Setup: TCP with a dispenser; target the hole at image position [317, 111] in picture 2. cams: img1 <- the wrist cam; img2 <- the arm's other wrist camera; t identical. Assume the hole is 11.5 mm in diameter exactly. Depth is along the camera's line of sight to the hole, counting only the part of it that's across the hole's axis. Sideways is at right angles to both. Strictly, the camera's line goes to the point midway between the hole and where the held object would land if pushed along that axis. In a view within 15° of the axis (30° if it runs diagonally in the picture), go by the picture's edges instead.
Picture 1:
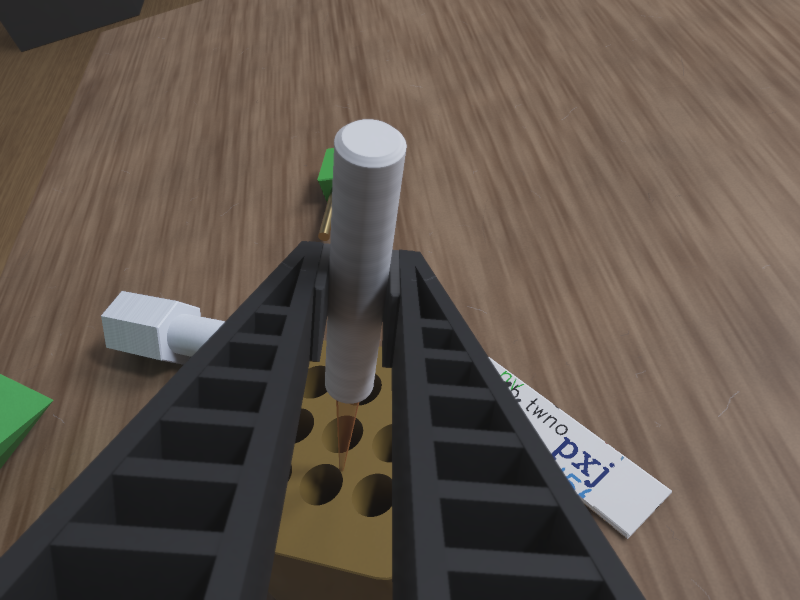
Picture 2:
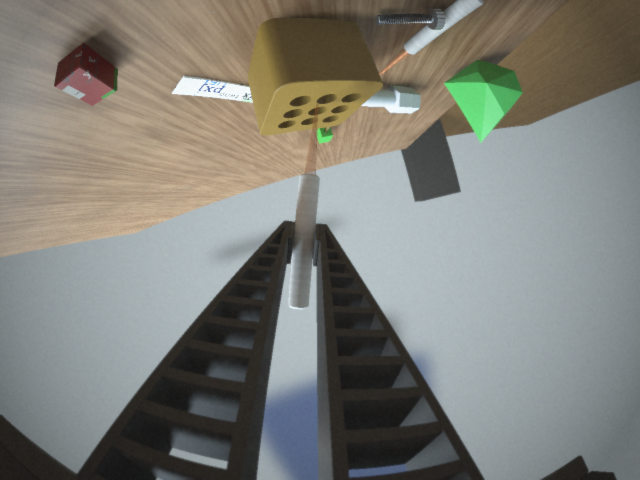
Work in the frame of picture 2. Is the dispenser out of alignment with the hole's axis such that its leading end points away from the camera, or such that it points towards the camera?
away
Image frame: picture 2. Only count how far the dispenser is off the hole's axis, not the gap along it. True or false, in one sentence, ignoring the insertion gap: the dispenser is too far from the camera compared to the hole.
False, it is not too far from the camera.
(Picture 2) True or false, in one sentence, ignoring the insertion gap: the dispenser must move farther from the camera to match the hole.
True, it must move farther from the camera.
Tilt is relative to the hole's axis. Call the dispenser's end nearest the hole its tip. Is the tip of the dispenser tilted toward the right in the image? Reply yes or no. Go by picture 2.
yes
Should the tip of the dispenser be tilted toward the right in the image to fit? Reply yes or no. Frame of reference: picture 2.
no
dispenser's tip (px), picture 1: [341, 469]
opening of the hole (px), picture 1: [342, 433]
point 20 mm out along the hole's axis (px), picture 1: [317, 390]
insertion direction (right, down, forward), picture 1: [0.25, 0.67, 0.70]
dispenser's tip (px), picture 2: [317, 104]
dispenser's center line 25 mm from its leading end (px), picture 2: [312, 146]
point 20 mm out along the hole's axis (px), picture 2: [326, 142]
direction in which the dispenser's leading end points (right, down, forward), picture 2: [0.09, -1.00, 0.00]
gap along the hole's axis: 0.4 mm
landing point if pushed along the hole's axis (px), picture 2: [317, 103]
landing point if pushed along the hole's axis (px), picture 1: [342, 470]
